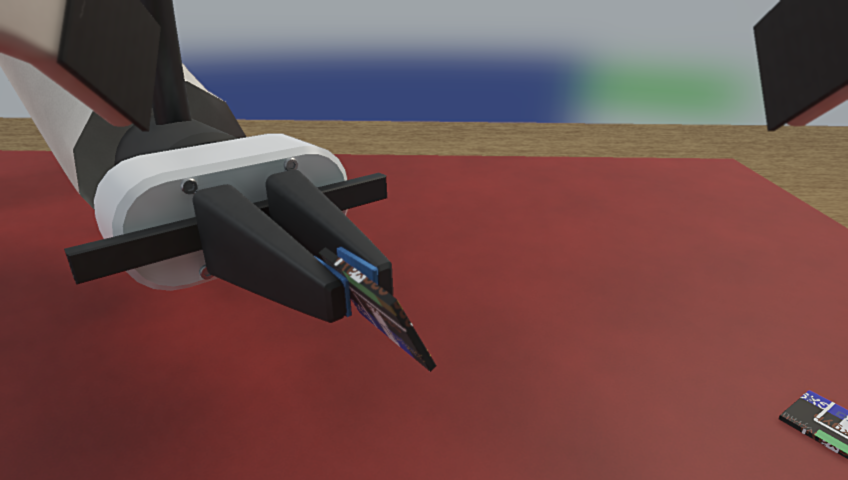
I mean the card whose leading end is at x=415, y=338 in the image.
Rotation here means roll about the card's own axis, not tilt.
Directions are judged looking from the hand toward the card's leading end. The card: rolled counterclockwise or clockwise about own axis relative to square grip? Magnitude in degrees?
25° clockwise
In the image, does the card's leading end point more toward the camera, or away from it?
toward
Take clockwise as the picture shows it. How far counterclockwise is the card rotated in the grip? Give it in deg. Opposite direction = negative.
25
